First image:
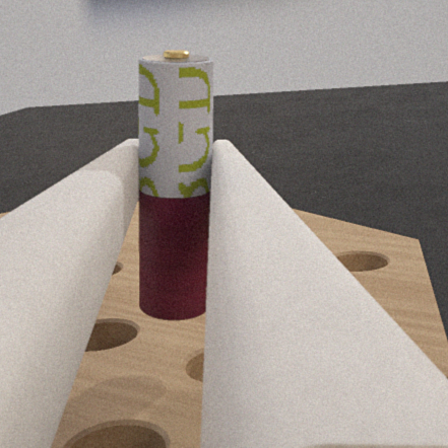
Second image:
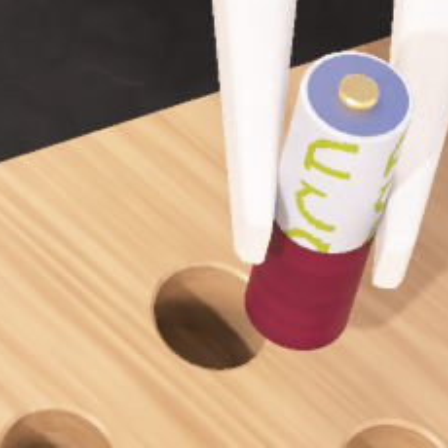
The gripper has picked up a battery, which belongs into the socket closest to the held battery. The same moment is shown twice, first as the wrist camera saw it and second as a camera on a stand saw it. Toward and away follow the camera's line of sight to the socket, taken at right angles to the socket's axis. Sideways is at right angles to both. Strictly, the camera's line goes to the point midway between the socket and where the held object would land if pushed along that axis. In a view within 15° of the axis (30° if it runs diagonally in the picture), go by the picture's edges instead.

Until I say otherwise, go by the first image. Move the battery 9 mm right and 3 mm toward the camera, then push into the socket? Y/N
No. Swing the battery's back end 5° left and 4° away from the camera, pivoting on its bottom. Then make that move, and slide it straight in.
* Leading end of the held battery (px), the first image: (174, 305)
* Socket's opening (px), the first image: (226, 362)
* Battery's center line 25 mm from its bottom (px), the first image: (175, 184)
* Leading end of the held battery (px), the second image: (295, 307)
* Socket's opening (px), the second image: (212, 315)
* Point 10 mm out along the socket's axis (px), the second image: (227, 281)
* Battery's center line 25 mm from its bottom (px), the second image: (325, 205)
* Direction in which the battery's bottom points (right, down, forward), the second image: [0.01, 0.67, 0.74]
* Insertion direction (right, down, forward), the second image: [-0.06, 0.60, 0.80]
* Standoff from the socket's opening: 11 mm
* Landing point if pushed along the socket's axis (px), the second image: (276, 344)
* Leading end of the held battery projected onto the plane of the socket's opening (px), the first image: (179, 360)
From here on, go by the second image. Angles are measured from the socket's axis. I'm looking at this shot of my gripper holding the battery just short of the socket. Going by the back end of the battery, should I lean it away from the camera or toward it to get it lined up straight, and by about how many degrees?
Toward the camera, 2°
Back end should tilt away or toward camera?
toward
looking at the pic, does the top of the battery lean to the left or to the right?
left
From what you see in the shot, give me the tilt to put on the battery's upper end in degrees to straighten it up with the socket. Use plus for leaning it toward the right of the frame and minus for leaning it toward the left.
6°
